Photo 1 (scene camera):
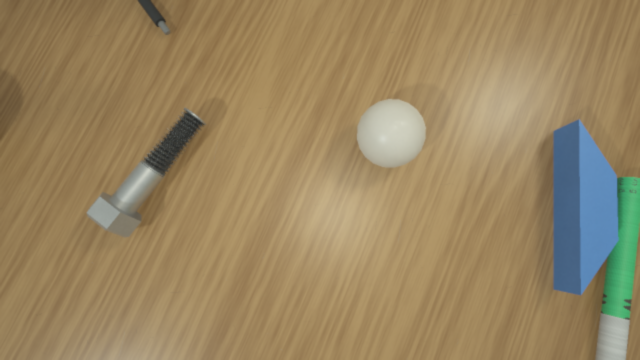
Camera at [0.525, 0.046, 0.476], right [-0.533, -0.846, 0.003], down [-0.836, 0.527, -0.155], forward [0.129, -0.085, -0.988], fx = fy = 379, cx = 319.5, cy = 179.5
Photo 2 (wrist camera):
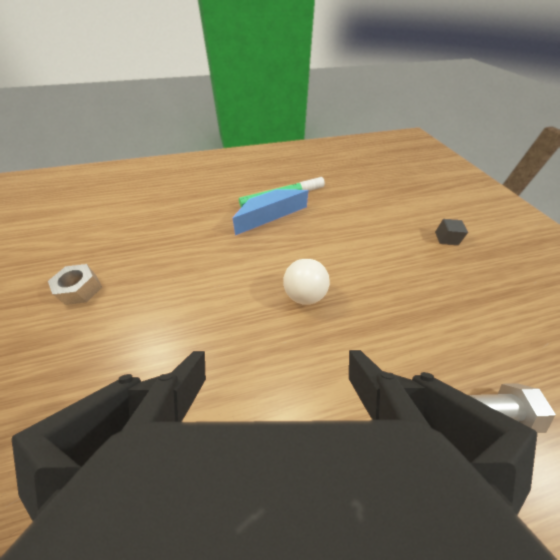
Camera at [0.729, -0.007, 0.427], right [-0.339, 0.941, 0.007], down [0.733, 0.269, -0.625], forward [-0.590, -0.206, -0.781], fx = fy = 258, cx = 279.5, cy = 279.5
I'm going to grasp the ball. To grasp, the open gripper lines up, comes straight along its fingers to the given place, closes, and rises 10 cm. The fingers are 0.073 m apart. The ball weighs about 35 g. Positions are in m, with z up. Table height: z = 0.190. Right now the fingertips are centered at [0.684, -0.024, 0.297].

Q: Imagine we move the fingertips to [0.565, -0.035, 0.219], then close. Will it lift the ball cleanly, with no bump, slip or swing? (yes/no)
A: yes

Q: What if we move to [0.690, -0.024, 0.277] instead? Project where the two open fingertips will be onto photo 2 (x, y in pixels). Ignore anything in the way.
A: [207, 389] and [339, 388]

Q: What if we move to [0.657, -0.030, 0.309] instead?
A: [215, 307] and [351, 307]

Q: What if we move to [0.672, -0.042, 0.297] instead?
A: [187, 334] and [320, 333]

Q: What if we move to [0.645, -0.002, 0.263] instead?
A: [274, 341] and [381, 341]
